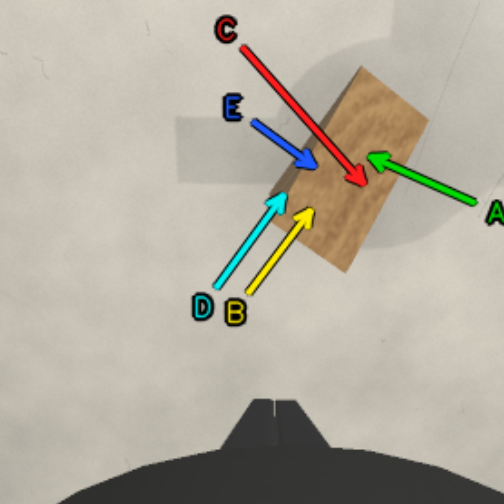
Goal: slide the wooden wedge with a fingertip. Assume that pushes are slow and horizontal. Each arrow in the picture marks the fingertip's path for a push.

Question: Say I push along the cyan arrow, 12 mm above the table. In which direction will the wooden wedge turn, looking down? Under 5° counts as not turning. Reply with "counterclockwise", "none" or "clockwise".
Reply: clockwise
